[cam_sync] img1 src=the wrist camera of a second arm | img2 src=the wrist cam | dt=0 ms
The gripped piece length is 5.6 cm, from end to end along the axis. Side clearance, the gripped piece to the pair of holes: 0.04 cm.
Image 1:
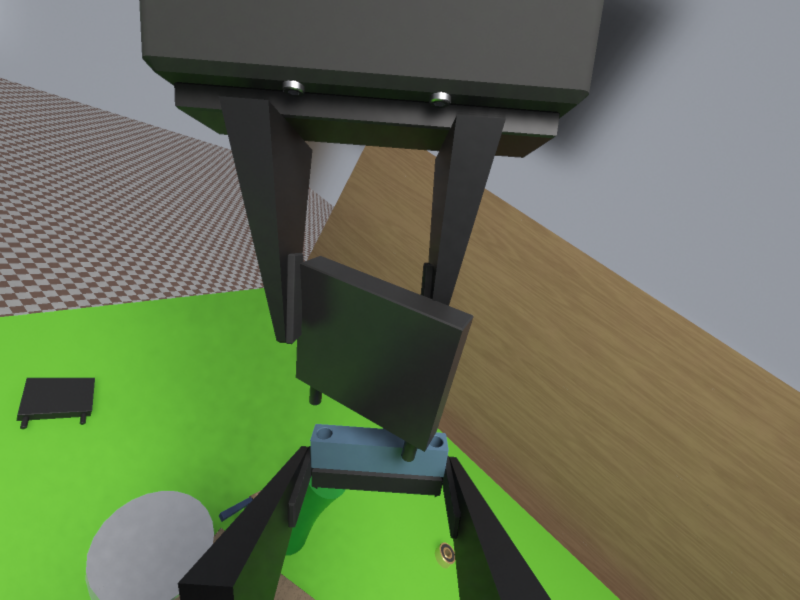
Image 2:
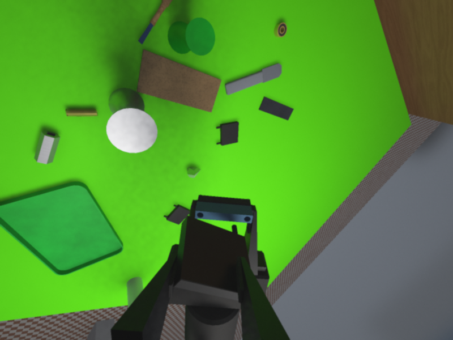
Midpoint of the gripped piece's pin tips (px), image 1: [358, 427]
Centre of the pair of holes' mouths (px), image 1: [380, 437]
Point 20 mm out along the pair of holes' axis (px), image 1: [383, 390]
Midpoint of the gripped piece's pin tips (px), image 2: [214, 218]
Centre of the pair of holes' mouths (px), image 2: [223, 217]
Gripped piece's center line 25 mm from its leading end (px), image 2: [215, 245]
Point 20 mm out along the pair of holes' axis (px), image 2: [223, 235]
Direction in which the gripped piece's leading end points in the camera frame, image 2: [-0.06, -0.58, 0.81]
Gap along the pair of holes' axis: 2.9 mm
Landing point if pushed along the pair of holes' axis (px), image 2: [214, 215]
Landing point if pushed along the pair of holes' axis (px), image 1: [358, 434]

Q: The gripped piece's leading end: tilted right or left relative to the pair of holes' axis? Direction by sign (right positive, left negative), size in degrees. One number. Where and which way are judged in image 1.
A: -5

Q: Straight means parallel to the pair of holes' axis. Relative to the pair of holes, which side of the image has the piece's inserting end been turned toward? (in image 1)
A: Left

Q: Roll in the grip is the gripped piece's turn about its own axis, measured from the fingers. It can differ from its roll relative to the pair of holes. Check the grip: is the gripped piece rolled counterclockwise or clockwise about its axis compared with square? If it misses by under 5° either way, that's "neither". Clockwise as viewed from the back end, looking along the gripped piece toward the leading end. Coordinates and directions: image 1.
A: Clockwise

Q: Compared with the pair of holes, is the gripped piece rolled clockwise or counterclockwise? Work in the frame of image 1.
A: Clockwise

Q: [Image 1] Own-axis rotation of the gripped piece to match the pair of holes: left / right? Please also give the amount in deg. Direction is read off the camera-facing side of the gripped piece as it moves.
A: 27° right

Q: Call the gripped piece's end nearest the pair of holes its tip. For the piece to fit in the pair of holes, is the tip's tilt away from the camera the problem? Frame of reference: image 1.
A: Yes

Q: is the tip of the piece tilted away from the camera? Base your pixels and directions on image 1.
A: yes

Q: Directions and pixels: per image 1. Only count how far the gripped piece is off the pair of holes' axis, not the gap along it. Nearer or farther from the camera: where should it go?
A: nearer

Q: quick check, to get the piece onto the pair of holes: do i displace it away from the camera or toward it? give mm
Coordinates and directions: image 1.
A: toward the camera, 0.9 mm

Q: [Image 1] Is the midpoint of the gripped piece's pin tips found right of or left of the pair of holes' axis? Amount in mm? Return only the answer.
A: 7.7 mm left

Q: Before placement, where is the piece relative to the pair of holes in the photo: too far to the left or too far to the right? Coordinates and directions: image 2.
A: It's too far to the left.
